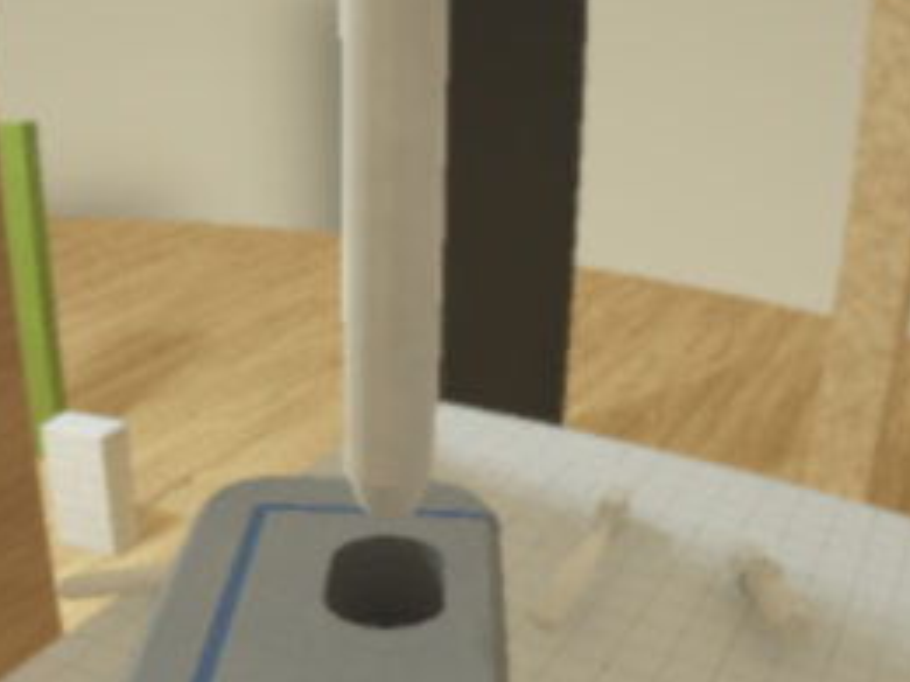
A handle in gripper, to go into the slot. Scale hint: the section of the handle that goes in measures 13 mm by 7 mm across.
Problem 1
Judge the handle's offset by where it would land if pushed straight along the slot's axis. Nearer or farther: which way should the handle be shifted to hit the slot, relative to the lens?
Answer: Nearer

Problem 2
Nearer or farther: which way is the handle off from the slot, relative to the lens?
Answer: Farther

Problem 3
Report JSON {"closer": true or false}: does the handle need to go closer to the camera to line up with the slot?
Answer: {"closer": true}
